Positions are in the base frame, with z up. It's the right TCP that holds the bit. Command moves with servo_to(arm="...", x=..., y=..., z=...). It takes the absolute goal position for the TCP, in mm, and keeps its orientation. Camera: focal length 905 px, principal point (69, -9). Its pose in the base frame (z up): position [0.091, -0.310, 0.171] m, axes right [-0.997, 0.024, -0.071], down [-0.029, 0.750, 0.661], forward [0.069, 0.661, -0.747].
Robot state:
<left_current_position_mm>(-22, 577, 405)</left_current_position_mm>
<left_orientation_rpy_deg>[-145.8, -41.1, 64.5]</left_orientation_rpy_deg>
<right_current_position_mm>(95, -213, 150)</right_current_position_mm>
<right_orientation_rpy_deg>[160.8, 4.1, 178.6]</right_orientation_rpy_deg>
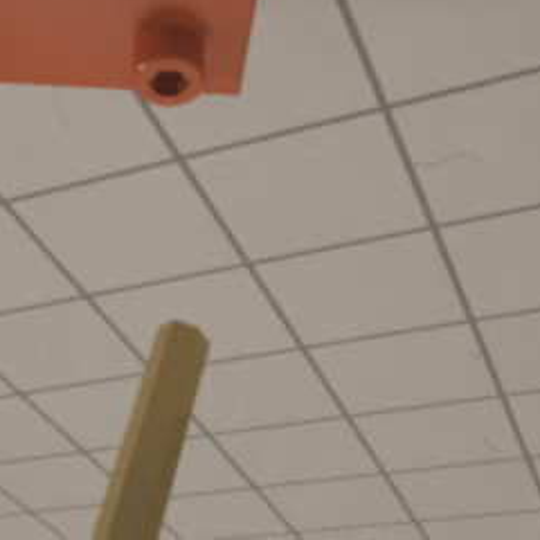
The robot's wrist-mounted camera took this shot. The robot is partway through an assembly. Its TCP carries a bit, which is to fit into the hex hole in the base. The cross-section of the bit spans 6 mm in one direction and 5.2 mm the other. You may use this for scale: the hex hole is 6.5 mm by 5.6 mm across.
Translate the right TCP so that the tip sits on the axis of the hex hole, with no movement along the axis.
servo_to(arm="right", x=96, y=-209, z=150)
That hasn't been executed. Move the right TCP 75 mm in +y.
servo_to(arm="right", x=95, y=-138, z=150)
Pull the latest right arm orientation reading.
[160.8, 4.1, 178.6]
